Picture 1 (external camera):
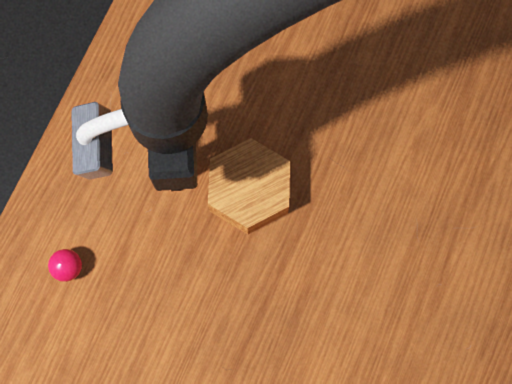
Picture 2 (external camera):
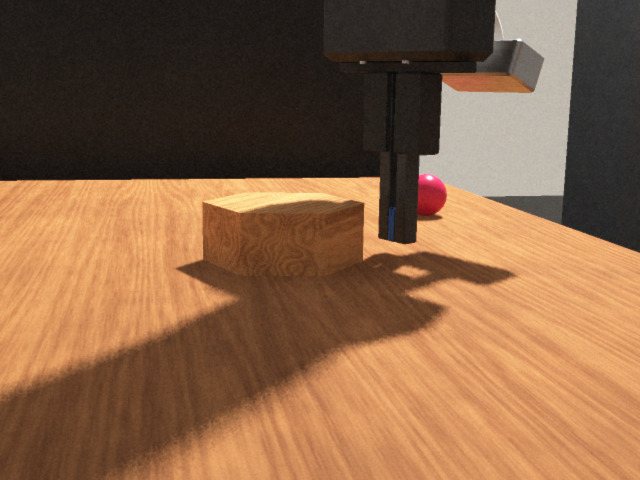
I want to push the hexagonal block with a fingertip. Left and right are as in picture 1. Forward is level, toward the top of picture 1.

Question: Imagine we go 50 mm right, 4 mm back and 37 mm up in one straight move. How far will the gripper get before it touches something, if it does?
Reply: About 25 mm
